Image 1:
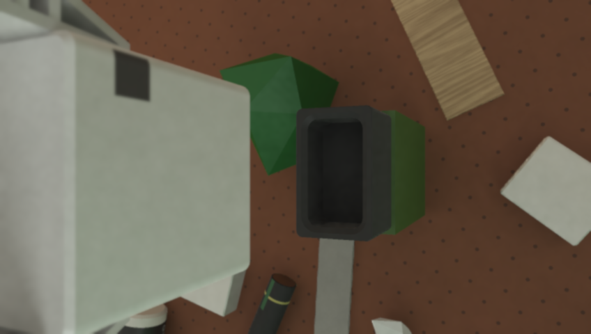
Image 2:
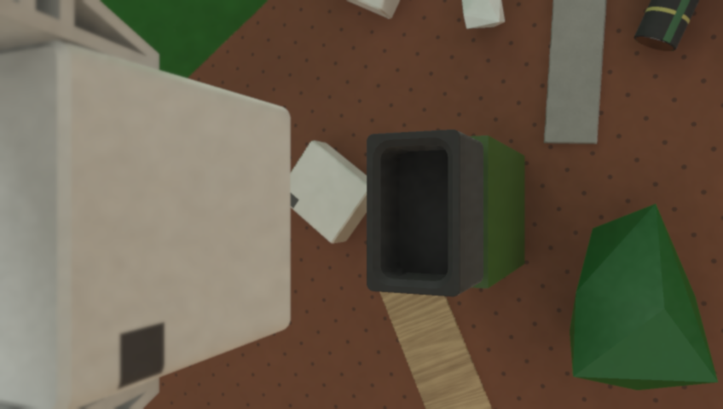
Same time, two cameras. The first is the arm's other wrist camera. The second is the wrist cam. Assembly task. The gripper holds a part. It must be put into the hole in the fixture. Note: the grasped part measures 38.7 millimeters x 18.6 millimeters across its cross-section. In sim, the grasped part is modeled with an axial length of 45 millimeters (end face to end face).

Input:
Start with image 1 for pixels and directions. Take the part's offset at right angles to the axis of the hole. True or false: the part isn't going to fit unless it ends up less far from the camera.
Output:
False
